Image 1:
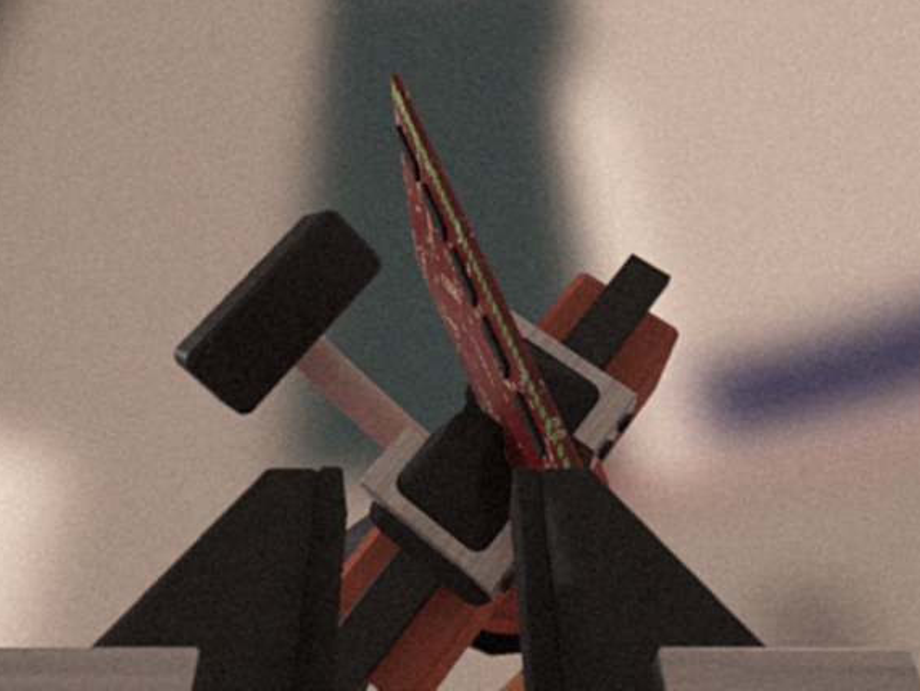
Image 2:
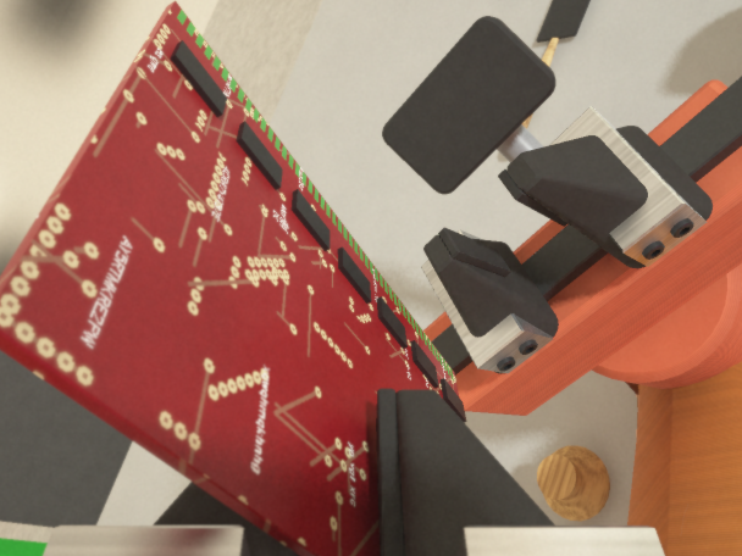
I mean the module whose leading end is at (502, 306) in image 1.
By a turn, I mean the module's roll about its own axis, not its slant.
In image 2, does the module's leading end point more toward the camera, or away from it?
away
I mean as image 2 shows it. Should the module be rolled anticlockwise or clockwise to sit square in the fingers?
clockwise
